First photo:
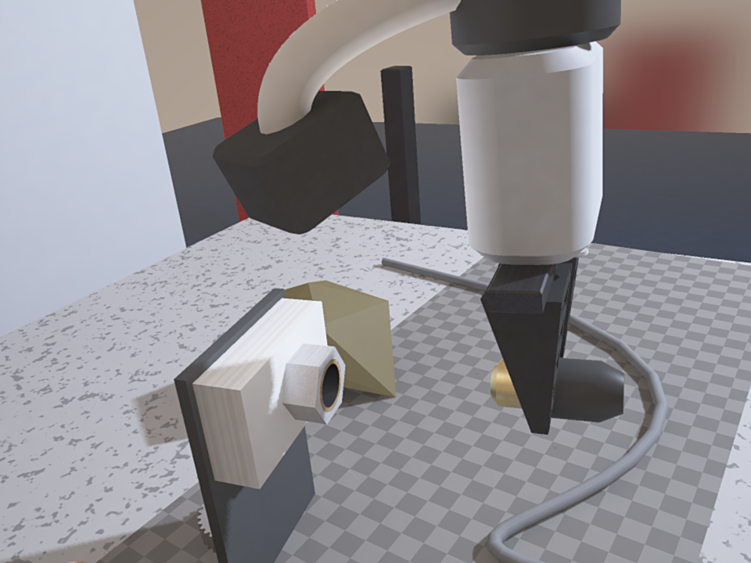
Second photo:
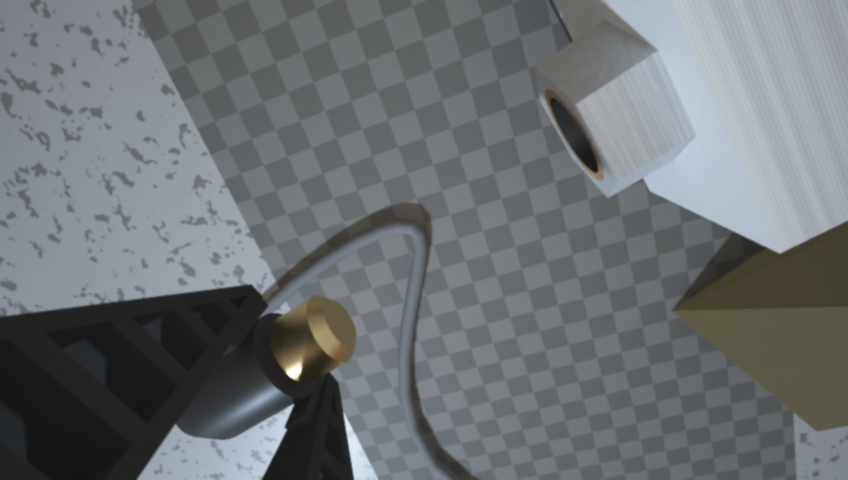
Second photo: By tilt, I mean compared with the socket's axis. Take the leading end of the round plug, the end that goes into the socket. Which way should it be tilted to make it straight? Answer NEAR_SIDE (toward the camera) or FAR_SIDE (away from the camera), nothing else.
NEAR_SIDE
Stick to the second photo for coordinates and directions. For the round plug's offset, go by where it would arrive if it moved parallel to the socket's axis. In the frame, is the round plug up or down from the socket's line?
It's down from the line in the frame.
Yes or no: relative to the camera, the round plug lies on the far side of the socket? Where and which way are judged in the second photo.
No
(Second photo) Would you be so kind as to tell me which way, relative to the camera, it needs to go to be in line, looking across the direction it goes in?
Away from the camera
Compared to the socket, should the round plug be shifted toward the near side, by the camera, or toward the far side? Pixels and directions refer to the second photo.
Toward the far side, 3.6 mm.
